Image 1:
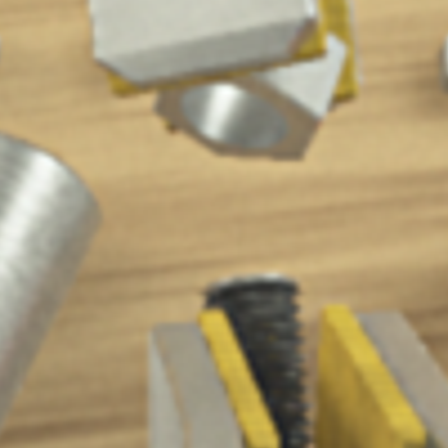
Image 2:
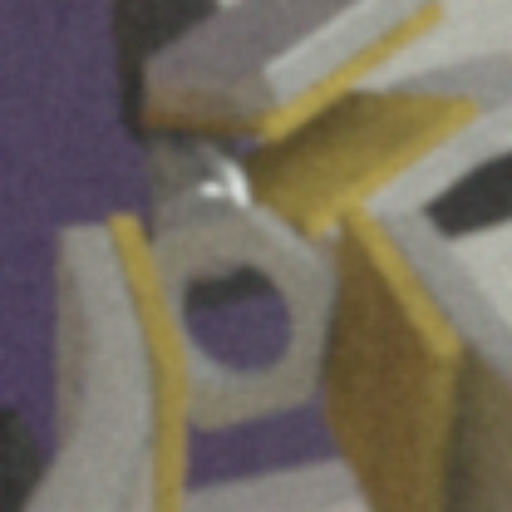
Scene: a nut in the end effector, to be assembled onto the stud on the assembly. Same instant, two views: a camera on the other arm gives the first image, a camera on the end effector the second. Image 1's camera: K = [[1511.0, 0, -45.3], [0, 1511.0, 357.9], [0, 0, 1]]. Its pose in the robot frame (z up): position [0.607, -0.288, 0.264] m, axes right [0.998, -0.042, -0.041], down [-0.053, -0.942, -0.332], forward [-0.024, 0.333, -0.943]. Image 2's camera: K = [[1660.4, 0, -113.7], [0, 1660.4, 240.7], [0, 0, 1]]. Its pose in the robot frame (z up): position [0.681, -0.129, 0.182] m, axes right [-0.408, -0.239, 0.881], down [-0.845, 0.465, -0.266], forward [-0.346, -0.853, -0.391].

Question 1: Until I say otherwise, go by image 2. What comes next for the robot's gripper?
Swing the nut's tail end 12 degrees to the right and 21 degrees away from the viewer, pivoting on its leading end. Shift the nut 1.7 mm to the left. Then slide it straight on.
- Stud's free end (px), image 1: (249,284)
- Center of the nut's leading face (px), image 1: (233,117)
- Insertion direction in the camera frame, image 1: [0.05, 0.98, -0.18]
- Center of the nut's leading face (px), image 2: (243,309)
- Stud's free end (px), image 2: (204,234)
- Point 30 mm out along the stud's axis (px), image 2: (240,438)
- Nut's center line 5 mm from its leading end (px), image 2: (230,319)
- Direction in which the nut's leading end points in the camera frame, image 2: [0.38, -0.10, 0.92]
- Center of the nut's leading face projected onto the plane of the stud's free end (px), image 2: (227,231)
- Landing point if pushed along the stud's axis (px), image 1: (247,280)
